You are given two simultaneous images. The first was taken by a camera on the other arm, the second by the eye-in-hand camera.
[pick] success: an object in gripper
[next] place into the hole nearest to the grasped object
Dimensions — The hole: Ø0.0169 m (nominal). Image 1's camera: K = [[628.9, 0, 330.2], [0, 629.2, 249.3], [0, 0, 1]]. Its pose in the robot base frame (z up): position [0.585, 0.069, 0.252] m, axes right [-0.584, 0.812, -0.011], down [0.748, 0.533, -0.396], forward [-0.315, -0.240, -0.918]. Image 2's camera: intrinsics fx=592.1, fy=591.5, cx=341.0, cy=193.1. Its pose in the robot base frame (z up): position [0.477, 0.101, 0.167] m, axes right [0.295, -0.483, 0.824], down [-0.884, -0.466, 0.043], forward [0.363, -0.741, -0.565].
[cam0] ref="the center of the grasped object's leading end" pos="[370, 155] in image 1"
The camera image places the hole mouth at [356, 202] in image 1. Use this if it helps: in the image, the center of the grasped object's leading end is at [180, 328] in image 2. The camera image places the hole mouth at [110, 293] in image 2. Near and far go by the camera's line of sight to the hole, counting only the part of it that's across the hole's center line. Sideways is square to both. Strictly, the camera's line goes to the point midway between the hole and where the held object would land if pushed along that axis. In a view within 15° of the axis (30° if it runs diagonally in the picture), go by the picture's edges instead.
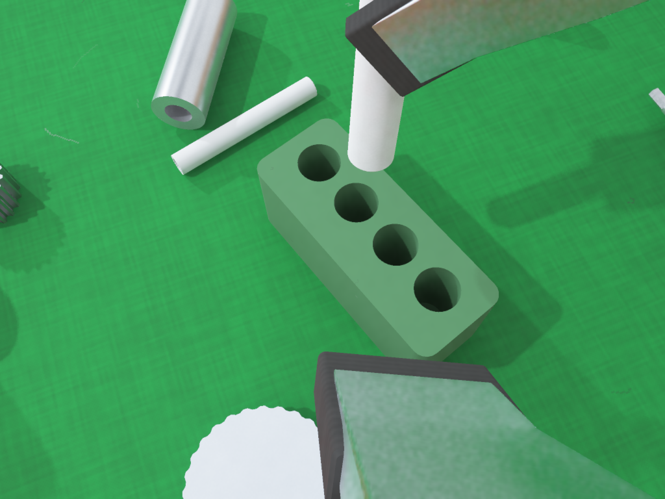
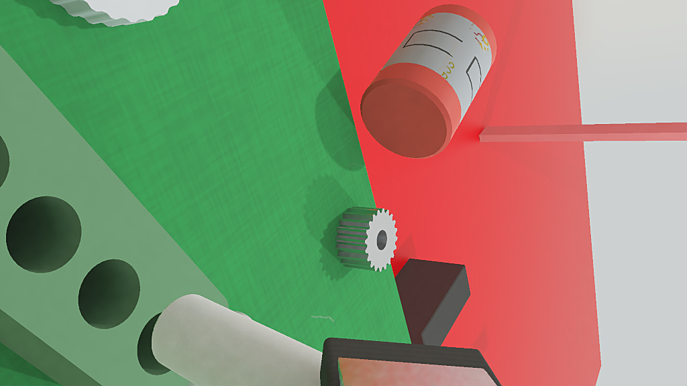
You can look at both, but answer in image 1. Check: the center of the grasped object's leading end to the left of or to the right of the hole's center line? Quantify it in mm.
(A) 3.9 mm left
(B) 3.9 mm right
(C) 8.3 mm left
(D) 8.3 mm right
B
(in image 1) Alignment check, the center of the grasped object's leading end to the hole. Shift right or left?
left
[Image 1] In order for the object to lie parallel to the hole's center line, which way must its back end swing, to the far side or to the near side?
near side
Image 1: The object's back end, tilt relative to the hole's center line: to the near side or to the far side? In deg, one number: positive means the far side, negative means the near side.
10
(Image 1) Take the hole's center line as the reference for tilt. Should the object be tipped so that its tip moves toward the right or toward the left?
Its tip should move toward the right.
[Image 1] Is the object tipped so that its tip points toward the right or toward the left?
Its tip points toward the left.
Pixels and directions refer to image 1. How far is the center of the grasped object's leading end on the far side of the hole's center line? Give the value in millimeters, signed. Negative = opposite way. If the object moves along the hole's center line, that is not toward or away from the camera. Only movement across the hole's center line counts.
2.4
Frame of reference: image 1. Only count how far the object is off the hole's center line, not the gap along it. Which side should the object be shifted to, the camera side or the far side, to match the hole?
The camera side, 2.4 mm.
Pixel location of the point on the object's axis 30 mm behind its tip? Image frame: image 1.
[379, 88]
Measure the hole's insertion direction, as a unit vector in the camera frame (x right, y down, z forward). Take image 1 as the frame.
[0.01, 0.40, 0.92]
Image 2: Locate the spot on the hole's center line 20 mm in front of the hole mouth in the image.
[164, 306]
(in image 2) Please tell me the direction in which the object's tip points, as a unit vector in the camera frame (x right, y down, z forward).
[-0.80, -0.21, 0.57]
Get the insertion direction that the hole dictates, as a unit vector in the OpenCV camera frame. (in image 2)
[-0.82, -0.04, 0.56]
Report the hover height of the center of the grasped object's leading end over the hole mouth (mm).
29.7 mm
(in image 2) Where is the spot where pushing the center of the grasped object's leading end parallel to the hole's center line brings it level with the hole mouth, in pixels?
[96, 307]
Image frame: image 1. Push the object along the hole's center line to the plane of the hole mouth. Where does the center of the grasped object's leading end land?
[366, 197]
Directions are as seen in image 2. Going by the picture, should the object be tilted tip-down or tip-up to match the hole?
tip-down
